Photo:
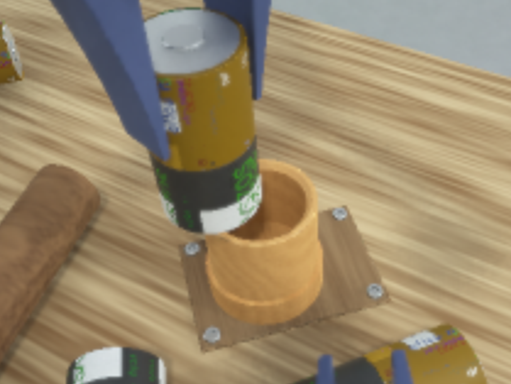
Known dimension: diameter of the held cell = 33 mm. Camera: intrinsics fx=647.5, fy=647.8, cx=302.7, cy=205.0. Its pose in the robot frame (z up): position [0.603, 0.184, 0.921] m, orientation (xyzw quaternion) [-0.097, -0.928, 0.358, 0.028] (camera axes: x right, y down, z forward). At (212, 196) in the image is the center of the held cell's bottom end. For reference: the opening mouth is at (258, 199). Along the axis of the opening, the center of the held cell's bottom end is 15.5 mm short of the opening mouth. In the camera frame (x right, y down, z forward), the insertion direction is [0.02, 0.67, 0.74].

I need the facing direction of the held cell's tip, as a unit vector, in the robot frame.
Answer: [0.00, 0.00, -1.00]
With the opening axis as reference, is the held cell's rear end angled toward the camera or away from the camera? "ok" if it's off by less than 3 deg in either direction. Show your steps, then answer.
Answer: If it were straight, the held cell would be seen about 44° from end-on
It's seen about 44° from end-on
Its rear end leans 44 - 44 = 0°
=> ok
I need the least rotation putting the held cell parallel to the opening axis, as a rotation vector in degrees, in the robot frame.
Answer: [0, 0, 0]
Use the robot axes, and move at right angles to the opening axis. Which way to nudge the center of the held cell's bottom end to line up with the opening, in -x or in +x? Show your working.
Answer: Move right ≈ 15.8 mm, along [-1.00, 0.03, 0.00]
Move away from the camera ≈ 10.3 mm, along [-0.03, -1.00, 0.00]
x: 15.8 × -1.0 + 10.3 × -0.03 = -16.1 mm
=> -x
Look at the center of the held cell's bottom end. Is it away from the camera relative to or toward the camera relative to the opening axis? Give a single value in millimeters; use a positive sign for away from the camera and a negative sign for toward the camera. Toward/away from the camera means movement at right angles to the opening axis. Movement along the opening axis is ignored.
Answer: -10.3
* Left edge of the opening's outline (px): (210, 206)
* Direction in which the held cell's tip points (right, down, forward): [0.02, 0.67, 0.74]
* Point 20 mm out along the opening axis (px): (254, 160)
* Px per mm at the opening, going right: 2.7
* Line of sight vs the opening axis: 43 deg
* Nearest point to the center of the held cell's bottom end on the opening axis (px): (255, 169)
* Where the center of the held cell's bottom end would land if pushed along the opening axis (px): (217, 226)
